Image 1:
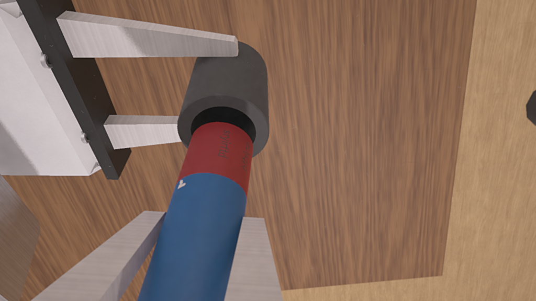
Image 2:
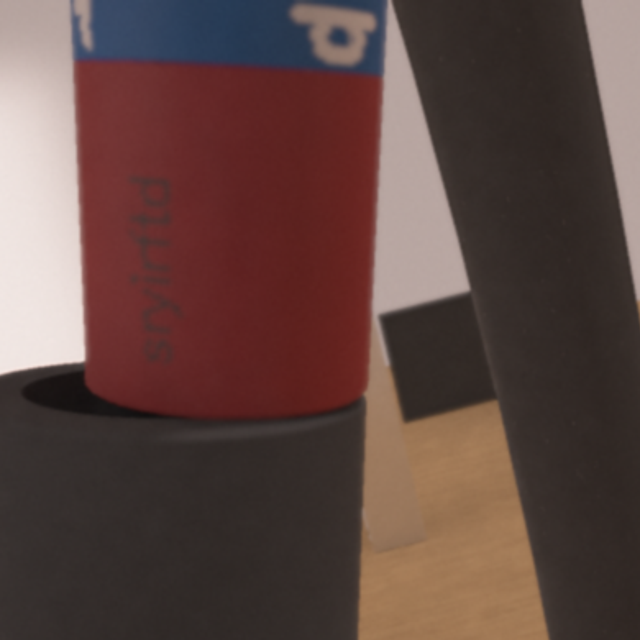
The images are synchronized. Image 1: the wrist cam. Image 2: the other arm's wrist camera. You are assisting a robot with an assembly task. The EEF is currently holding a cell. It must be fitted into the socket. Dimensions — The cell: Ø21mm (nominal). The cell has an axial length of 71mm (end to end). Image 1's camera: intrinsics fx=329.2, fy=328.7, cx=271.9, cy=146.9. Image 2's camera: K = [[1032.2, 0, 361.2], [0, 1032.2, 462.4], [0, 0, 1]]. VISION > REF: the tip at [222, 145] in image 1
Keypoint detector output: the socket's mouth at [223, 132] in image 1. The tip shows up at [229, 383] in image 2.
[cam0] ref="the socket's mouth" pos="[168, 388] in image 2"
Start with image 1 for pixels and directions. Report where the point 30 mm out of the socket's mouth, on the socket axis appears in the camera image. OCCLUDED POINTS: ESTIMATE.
[214, 205]
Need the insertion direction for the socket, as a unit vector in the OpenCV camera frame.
[-0.03, -0.67, 0.74]
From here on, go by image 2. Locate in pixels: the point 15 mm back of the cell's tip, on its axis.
[230, 177]
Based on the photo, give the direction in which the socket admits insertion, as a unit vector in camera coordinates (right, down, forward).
[-0.03, 0.97, 0.25]
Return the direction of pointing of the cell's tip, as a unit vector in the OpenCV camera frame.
[-0.05, 0.94, 0.32]
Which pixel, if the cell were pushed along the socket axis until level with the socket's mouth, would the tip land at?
[229, 393]
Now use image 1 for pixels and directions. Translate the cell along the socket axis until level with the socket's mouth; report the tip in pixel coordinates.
[222, 143]
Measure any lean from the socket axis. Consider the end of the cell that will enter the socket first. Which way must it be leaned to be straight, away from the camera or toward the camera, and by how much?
Away from the camera, 2°
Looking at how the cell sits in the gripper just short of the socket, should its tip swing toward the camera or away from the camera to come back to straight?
Its tip should swing 2° away from the camera.
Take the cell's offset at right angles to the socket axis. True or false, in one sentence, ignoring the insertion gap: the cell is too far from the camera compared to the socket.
True, it is too far from the camera.
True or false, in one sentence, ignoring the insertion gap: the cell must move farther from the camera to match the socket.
False, it must not move farther from the camera.
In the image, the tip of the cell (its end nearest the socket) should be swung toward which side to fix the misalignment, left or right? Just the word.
left
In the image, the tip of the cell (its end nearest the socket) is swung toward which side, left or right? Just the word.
right
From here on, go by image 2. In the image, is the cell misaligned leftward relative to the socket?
No
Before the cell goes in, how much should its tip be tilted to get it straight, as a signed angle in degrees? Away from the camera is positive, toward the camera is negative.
-4°
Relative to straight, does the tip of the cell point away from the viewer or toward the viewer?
away
